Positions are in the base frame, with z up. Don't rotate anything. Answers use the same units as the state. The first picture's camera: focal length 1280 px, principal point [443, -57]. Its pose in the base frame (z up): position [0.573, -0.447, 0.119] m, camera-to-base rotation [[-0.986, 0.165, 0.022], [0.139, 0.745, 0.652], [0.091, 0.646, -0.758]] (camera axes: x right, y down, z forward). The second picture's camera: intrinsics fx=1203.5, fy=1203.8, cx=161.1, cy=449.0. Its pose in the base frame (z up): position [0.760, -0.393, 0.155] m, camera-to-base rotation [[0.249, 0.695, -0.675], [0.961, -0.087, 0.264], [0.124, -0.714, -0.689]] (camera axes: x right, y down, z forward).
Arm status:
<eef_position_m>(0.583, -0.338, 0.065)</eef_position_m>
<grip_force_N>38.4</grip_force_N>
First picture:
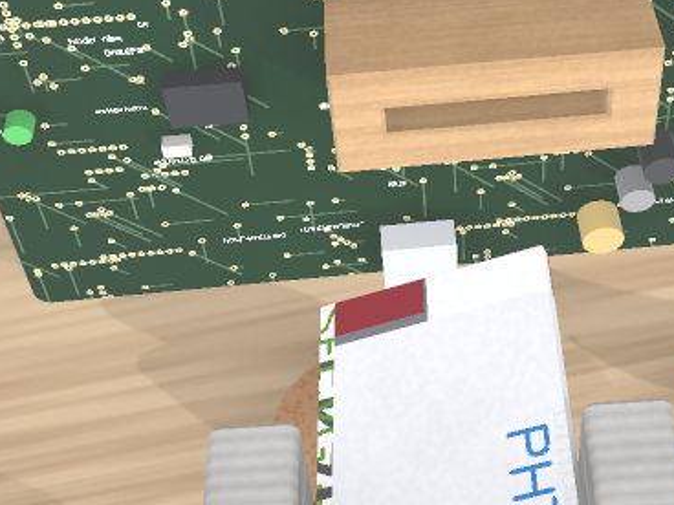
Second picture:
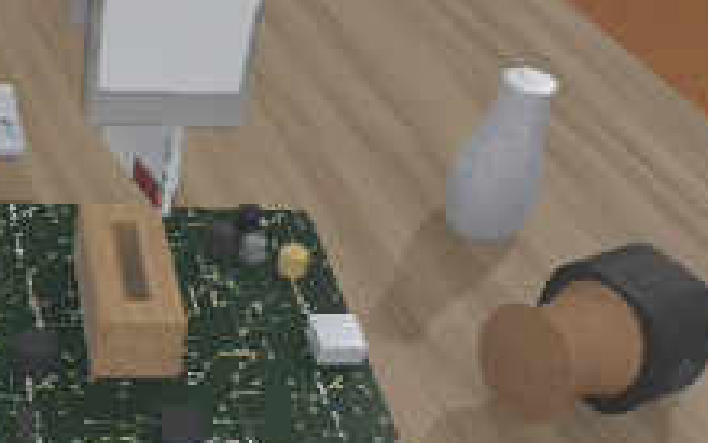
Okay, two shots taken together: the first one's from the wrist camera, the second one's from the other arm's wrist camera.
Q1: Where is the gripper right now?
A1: (0.583, -0.338, 0.065)

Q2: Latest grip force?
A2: 38.4 N
